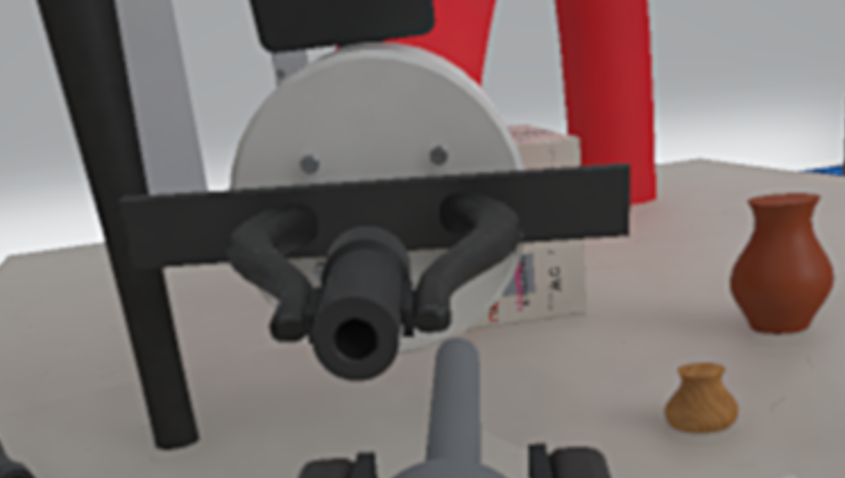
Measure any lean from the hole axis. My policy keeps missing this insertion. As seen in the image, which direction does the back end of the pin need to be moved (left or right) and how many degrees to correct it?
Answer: Right, 3 degrees

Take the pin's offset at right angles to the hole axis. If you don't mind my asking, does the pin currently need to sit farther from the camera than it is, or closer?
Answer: farther

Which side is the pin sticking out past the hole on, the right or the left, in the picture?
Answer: right

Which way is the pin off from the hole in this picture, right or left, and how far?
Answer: Right, 16.6 mm
